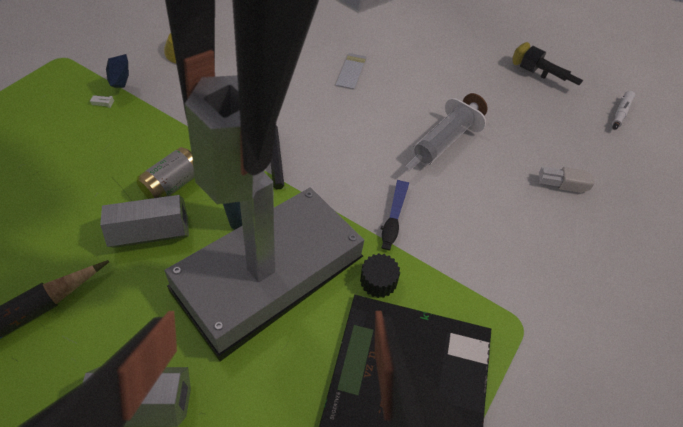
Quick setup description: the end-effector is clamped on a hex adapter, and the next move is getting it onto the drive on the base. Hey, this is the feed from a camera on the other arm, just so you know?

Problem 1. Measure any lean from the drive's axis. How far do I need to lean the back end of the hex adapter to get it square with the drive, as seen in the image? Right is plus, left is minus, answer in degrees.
-3°
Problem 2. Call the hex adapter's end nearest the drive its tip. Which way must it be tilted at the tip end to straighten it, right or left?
right
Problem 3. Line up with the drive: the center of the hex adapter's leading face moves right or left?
right
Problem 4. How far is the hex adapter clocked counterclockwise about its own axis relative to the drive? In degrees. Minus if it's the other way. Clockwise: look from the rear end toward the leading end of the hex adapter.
+5
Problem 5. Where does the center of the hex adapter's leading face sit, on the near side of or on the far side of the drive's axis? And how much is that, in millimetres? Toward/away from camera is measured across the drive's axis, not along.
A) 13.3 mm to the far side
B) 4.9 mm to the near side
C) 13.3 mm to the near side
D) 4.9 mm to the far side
B
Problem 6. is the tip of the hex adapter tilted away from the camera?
yes
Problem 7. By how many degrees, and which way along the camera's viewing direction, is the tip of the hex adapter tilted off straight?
6° away from the camera
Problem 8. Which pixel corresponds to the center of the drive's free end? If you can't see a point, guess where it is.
[255, 179]
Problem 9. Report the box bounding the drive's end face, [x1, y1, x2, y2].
[236, 166, 273, 194]
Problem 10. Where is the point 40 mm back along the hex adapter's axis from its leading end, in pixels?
[227, 117]
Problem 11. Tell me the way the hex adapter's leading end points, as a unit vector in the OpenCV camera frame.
[-0.16, 0.54, 0.82]
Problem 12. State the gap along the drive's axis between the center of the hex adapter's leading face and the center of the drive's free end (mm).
7.6 mm
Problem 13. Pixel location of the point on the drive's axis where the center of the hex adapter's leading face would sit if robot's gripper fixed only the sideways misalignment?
[254, 168]
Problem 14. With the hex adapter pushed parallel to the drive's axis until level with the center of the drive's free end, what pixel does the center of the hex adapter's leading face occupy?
[231, 189]
